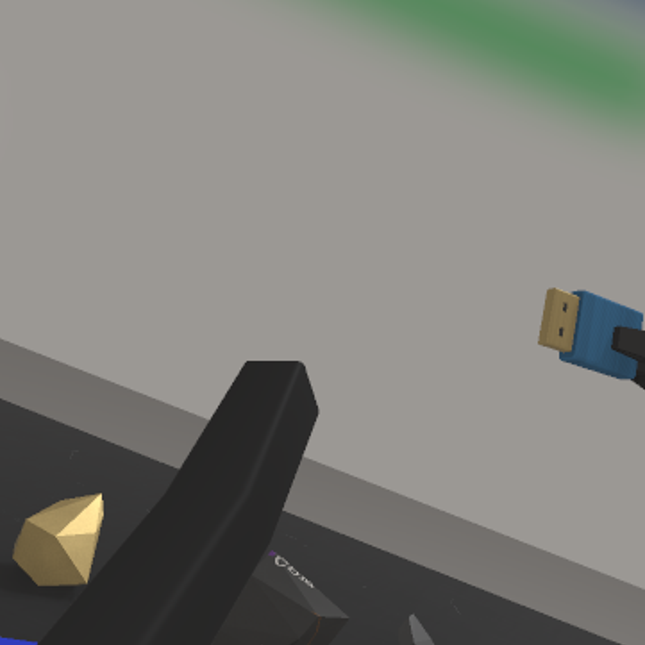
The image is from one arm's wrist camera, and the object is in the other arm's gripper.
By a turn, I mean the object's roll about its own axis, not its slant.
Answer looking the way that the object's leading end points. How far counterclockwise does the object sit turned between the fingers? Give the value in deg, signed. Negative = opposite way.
0
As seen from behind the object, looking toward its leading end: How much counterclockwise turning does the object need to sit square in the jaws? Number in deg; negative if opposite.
0
